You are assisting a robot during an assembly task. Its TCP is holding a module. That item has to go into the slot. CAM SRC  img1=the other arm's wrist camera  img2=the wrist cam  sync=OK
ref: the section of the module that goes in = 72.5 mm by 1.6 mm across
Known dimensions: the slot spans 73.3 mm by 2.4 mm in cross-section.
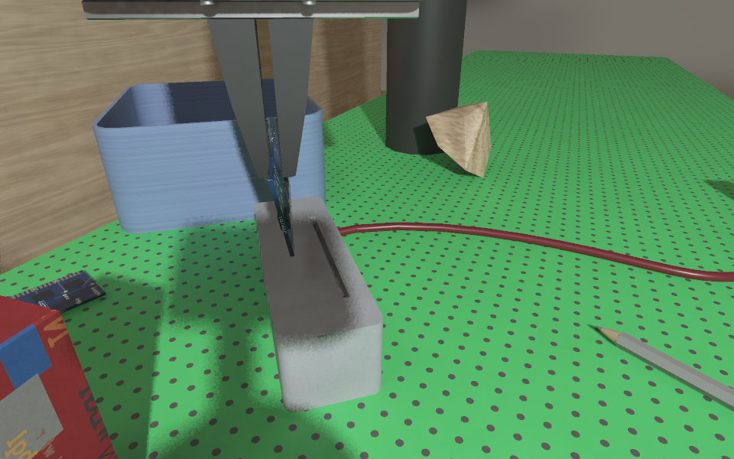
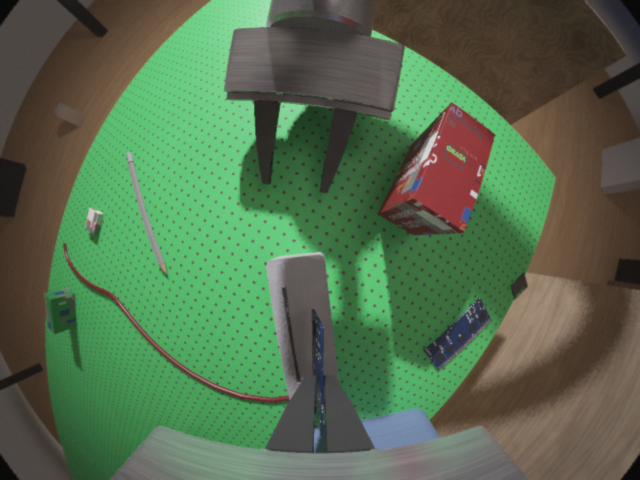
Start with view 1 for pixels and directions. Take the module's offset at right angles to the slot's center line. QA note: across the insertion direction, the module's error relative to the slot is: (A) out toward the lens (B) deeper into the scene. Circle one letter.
B
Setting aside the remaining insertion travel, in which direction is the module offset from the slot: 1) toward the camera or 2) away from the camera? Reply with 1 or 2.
2
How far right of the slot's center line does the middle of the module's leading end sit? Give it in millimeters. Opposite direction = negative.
-16
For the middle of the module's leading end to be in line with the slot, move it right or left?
right
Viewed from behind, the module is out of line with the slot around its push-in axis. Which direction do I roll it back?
Counterclockwise
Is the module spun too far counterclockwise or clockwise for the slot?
Clockwise
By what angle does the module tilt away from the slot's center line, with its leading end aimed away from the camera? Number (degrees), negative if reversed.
1
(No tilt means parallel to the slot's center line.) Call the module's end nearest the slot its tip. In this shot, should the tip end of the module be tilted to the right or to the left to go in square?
It should be tilted to the left.
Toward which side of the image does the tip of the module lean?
Right
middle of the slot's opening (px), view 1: (327, 250)
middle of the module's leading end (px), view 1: (290, 216)
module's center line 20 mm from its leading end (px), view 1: (279, 175)
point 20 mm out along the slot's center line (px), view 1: (325, 210)
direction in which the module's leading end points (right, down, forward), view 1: [0.16, 0.86, 0.49]
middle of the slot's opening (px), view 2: (291, 339)
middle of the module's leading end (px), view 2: (313, 361)
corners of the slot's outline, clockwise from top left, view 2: (282, 289), (285, 289), (300, 382), (297, 382)
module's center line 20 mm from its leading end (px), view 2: (318, 377)
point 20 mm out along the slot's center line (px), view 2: (287, 352)
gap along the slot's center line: 14 mm
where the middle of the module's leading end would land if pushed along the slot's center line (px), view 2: (313, 352)
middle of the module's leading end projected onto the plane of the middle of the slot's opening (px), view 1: (292, 243)
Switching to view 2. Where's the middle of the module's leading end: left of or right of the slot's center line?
right
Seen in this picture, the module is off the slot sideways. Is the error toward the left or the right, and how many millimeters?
Toward the right, 17 mm
